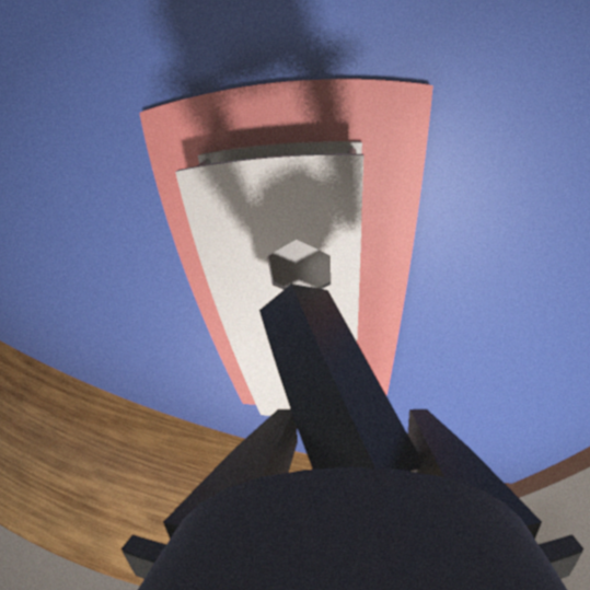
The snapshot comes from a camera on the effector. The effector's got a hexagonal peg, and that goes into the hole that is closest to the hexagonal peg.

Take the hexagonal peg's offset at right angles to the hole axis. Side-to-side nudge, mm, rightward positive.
-2.9 mm
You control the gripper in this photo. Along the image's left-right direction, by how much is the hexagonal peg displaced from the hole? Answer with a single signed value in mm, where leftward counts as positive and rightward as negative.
-2.9 mm
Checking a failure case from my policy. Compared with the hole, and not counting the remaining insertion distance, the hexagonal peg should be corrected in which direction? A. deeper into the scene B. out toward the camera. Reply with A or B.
A
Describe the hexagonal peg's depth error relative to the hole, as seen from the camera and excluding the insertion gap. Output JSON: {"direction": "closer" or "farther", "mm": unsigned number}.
{"direction": "closer", "mm": 6.7}
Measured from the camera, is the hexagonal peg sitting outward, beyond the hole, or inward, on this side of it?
Inward
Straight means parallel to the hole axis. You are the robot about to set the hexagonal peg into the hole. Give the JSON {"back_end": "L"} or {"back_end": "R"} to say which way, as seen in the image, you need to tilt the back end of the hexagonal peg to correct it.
{"back_end": "L"}
